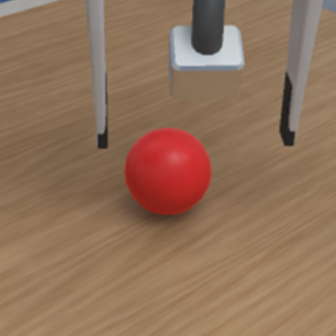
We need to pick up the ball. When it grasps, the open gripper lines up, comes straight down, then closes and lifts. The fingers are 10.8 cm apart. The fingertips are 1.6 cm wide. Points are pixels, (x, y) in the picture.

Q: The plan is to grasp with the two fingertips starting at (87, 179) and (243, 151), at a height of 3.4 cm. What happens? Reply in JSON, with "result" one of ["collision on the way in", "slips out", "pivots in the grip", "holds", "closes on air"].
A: {"result": "holds"}
